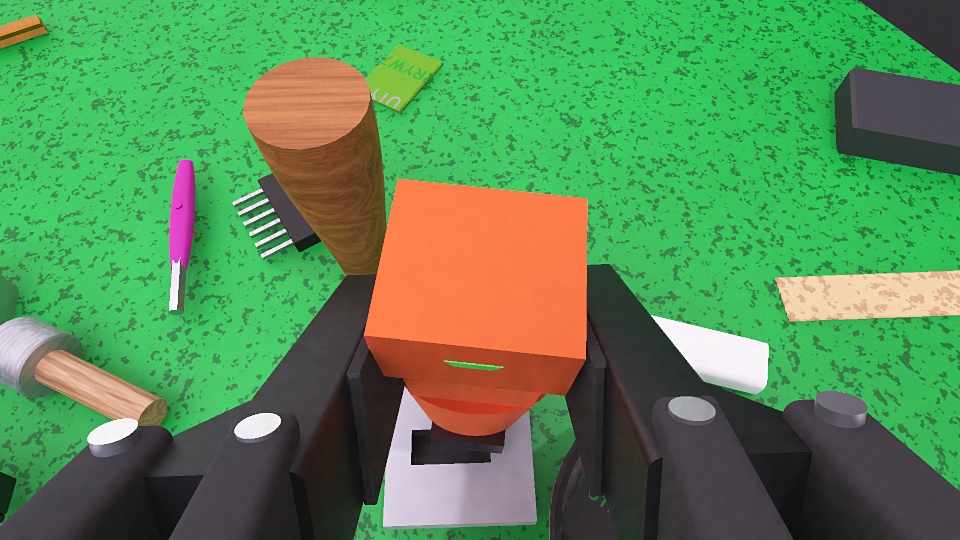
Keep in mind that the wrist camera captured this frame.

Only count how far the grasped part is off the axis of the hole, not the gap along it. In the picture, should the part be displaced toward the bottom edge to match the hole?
Yes
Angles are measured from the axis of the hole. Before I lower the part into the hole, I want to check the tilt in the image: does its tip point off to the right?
No
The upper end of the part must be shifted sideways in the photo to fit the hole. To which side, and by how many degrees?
Left, 3°
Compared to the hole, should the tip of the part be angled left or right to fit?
Right.
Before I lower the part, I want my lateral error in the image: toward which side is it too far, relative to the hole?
The right.
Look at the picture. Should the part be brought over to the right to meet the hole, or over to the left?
left
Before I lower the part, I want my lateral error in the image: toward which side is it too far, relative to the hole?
The right.
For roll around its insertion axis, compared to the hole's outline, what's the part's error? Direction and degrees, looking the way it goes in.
Clockwise 7°
